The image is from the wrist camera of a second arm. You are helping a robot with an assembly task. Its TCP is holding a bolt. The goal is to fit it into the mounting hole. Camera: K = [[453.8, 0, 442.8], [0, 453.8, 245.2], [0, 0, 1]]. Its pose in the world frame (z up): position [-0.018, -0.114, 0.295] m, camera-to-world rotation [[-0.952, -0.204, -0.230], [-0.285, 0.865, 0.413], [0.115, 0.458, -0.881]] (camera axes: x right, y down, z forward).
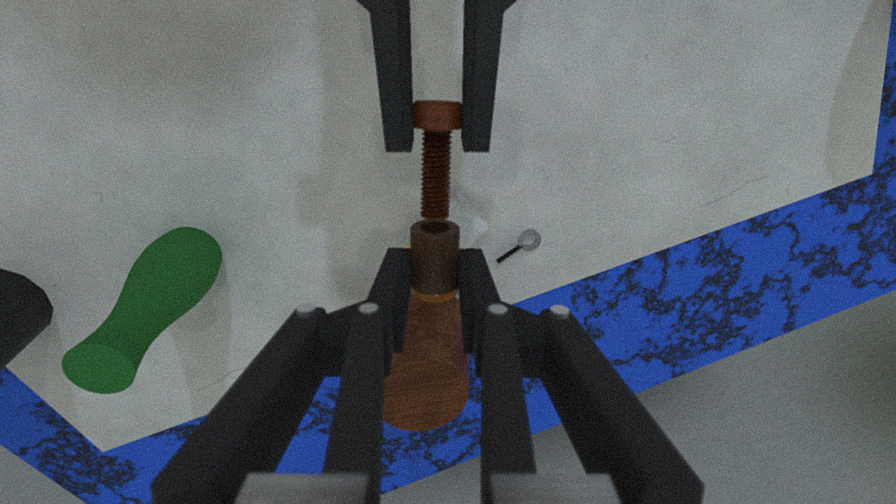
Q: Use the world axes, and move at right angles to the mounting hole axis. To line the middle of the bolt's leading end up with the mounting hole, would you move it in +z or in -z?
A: +z
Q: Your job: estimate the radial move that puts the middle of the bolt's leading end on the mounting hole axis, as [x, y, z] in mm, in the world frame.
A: [0.1, -0.1, 1.7]
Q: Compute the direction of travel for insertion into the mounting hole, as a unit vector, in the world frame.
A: [-0.27, 0.96, 0.05]
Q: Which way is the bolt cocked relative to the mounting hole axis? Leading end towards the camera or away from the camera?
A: Towards
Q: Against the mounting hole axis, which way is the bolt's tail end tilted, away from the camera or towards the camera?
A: Away
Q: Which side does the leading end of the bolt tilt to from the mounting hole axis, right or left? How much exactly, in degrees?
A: Left, 1°
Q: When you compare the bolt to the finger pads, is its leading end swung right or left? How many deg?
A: Left, 2°
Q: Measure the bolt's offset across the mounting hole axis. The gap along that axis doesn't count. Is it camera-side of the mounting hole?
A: No.
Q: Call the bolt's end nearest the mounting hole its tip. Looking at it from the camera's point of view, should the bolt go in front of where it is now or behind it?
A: front
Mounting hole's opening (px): (435, 227)
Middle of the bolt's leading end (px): (434, 216)
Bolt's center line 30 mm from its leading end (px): (437, 123)
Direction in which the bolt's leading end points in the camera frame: [-0.03, 0.94, 0.34]
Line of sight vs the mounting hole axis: 68°
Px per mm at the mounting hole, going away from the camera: 1.1
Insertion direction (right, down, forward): [-0.01, 0.91, 0.42]
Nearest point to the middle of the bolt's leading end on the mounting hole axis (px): (435, 218)
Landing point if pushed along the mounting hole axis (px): (434, 225)
